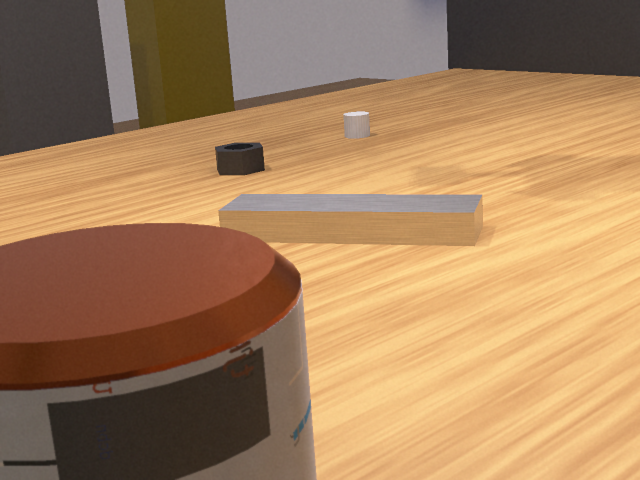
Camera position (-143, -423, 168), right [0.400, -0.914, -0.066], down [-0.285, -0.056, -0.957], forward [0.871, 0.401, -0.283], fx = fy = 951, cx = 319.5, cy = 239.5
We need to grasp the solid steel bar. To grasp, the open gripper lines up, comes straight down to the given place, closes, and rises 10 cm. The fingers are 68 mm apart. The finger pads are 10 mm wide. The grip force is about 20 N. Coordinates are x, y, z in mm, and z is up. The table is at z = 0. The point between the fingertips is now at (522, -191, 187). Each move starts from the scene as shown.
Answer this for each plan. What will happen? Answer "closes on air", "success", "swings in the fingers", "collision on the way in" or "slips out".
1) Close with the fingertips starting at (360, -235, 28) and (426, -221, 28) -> closes on air
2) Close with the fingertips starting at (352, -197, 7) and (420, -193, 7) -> success
